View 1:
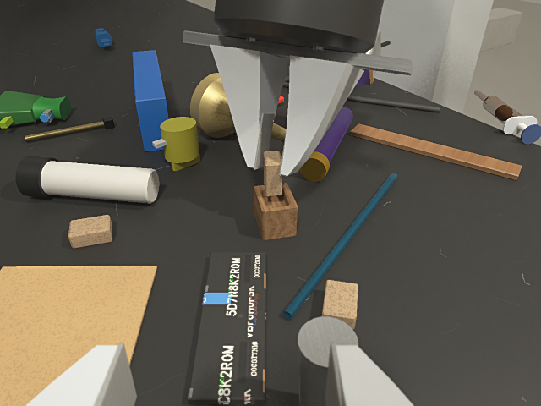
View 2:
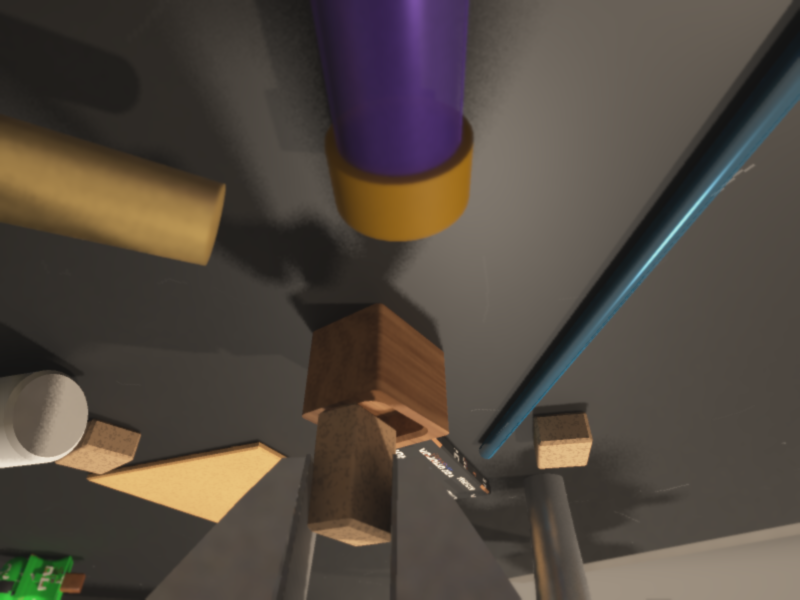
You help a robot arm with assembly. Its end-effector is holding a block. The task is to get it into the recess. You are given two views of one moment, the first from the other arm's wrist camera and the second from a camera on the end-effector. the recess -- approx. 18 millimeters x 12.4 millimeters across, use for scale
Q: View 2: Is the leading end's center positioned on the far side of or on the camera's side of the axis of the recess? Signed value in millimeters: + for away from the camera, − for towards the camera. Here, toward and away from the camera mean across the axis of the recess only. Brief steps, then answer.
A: View 2: leading end at [358, 418], recess at [377, 425]
View 1: leading end at [272, 189], recess at [275, 196]
Let g be the gap along the axis, d the offset away from view 2's camera, and s the offset to the right in view 2
s ≈ -3.8 mm
In view 2 it looks -1.1 mm out along the axis: 0.92 g + 0.39 d + 0.01 s = -1.1
In view 1 it looks 3.8 mm out along the axis: 0.82 g - 0.51 d - 0.26 s = 3.8
Solving: g = 0.7 mm, d = -4.4 mm
=> -4.4
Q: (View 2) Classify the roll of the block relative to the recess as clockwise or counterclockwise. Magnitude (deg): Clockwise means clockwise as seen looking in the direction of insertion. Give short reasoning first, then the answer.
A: Across its leading end, its midline runs from [343, 422] to [374, 414]
Matched to the recess, that would run from [344, 423] to [372, 414]
So it's rolled about 7° clockwise
=> 7° clockwise
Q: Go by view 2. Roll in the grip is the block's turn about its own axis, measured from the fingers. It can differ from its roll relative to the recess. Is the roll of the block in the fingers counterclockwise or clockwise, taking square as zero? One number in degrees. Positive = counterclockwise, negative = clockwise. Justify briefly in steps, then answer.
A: Across its leading end, its midline runs from [343, 422] to [374, 414]
Square in the fingers, that would run from [340, 418] to [376, 418]
So it's rolled about 30° counterclockwise
=> 30
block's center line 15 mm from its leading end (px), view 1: [272, 166]
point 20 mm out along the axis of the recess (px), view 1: [275, 164]
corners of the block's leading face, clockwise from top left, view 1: [265, 183], [277, 183], [280, 195], [267, 196]
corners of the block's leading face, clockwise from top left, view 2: [324, 410], [355, 402], [391, 426], [361, 433]
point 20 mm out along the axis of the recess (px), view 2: [374, 534]
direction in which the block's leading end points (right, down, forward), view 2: [0.00, -0.79, 0.61]
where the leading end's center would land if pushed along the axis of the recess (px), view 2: [358, 415]
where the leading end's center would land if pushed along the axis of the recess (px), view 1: [272, 190]
